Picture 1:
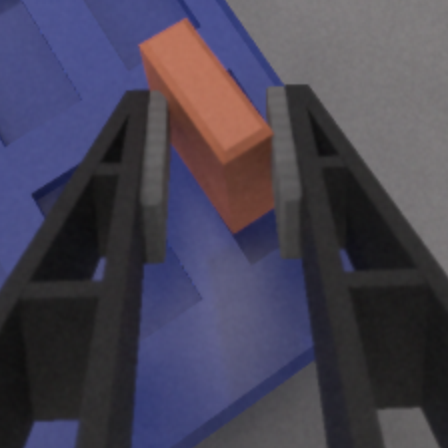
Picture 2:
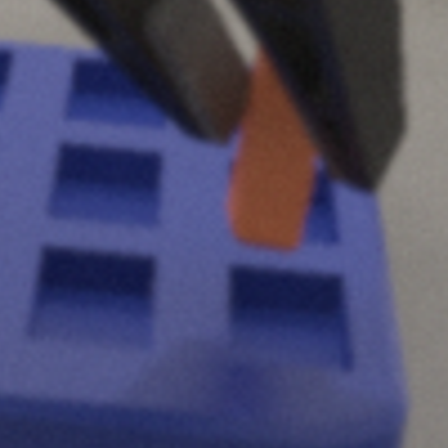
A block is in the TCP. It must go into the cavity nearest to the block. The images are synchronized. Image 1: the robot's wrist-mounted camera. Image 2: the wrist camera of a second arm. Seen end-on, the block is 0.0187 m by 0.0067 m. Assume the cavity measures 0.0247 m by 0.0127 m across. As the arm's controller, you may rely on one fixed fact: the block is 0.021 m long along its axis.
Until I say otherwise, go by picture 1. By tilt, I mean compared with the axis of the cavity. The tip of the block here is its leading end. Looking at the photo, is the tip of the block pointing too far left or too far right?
It's pointing too far right.
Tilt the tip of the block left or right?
Left
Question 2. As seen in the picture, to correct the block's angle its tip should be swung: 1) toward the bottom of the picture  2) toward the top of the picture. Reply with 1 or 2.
2
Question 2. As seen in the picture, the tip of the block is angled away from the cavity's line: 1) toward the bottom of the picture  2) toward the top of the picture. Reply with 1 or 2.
1
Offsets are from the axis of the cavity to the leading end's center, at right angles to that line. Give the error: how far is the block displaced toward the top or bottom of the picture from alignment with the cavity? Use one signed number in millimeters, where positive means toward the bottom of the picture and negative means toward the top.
+2.3 mm
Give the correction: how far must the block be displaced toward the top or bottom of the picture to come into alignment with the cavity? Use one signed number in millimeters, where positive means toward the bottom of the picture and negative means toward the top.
-2.3 mm
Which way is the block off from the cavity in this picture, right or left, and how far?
Left, 3.3 mm
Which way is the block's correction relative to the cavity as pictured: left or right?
Right
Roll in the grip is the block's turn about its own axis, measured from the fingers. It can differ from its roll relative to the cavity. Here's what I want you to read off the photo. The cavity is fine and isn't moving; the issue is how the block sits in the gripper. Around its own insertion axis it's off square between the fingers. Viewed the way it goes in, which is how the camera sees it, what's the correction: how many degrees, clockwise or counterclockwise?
31 degrees clockwise
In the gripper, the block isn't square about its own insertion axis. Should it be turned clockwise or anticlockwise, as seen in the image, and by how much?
clockwise, 31°
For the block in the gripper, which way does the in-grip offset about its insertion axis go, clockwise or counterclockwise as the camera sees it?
counterclockwise
